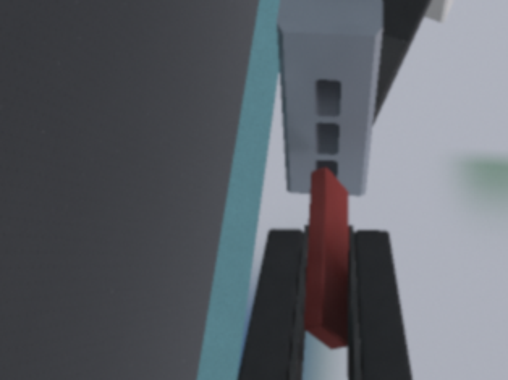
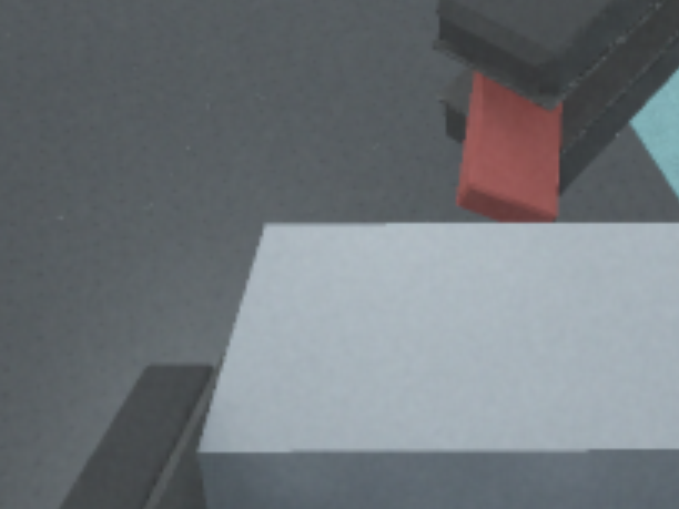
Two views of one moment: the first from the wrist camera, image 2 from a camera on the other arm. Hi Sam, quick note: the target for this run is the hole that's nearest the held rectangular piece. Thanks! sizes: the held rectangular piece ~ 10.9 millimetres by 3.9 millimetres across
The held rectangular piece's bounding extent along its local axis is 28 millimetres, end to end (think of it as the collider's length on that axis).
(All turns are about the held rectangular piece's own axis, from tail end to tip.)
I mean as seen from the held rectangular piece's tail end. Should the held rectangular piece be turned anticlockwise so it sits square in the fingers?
no

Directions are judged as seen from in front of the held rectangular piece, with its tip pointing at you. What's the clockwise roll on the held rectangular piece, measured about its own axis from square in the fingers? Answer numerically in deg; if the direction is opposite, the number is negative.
27.0

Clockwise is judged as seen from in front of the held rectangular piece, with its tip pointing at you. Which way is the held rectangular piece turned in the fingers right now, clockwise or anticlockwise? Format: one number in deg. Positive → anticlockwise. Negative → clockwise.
-27.0

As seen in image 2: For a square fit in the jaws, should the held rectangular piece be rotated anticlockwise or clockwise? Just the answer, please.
anticlockwise
